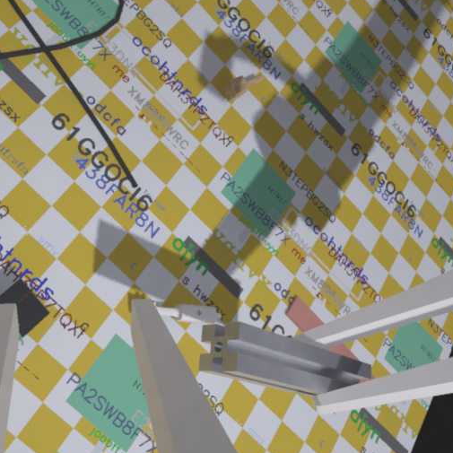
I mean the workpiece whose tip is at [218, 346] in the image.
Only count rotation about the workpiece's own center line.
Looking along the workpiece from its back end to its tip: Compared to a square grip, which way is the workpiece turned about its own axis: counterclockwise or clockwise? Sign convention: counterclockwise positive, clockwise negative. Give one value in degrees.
28.4
